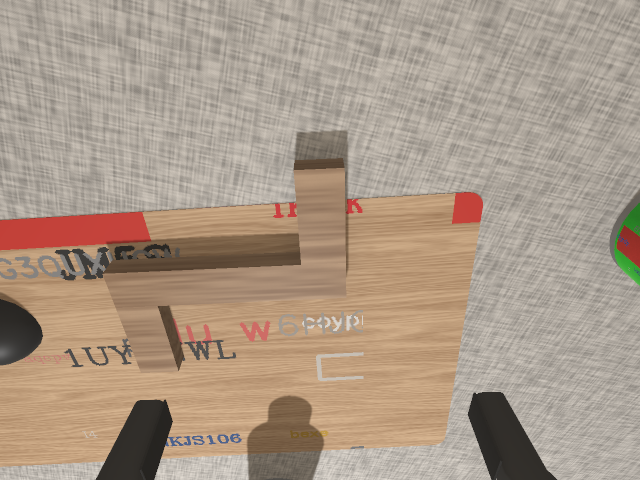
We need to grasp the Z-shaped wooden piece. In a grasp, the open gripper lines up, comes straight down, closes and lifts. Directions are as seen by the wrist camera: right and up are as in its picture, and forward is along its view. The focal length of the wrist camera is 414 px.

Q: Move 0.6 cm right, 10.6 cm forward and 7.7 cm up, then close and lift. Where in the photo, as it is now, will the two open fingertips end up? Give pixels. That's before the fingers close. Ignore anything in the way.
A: [250, 193] and [412, 190]

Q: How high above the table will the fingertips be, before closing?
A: 0.3 cm

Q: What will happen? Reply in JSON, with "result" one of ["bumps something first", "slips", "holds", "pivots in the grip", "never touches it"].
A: {"result": "holds"}
